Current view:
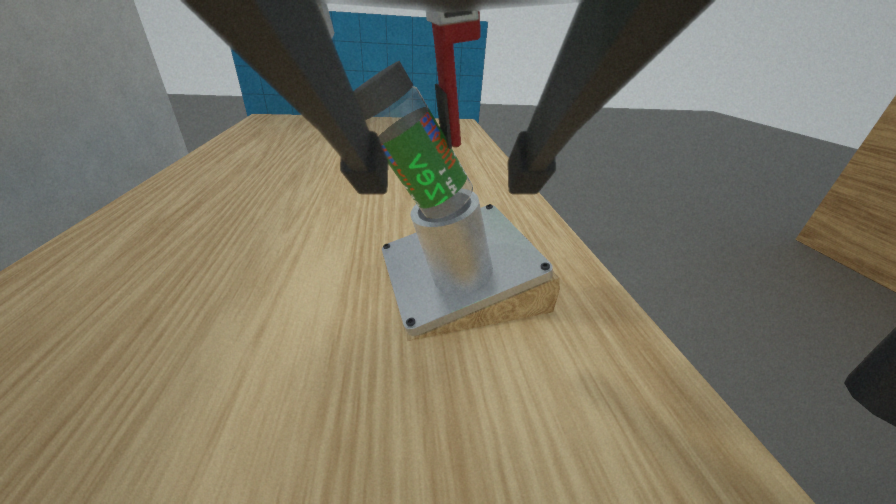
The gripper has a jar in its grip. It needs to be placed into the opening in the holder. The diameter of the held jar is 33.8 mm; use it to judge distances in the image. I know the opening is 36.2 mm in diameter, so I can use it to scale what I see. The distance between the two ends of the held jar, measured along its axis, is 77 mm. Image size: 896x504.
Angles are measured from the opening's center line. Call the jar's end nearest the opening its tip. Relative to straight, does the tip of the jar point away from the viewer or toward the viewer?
toward
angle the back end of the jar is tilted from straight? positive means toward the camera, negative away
-3°
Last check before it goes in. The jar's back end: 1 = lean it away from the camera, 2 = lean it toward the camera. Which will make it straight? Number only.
2
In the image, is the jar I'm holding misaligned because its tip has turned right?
Yes
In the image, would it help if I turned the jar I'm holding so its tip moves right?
No
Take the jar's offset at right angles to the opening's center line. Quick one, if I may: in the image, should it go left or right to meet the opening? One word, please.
left
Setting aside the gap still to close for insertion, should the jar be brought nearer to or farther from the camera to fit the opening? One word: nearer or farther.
farther
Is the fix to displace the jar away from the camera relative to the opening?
Yes
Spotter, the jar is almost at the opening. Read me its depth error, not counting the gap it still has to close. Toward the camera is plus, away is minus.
+15 mm
